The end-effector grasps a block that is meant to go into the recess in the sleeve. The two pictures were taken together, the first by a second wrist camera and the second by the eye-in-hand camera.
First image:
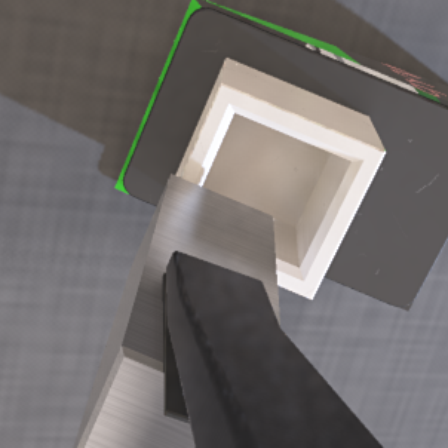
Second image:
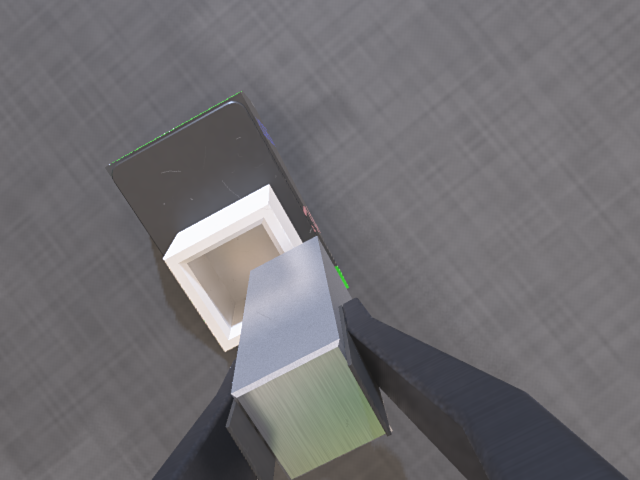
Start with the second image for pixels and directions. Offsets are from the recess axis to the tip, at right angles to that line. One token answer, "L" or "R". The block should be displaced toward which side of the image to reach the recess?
L
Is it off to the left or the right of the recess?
right
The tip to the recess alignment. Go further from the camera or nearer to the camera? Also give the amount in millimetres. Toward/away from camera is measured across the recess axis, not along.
Nearer, 0.4 mm
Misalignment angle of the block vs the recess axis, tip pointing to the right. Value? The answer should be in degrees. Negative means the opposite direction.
1
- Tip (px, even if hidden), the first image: (201, 240)
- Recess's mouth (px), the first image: (267, 194)
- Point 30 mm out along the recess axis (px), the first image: (268, 245)
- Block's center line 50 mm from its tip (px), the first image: (185, 349)
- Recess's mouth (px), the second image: (245, 280)
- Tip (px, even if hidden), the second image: (301, 283)
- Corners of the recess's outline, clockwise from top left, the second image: (185, 265), (261, 224), (303, 295), (230, 333)
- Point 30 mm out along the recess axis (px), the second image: (240, 316)
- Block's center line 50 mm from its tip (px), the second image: (307, 350)
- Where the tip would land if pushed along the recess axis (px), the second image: (301, 281)
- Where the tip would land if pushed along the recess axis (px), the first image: (201, 238)
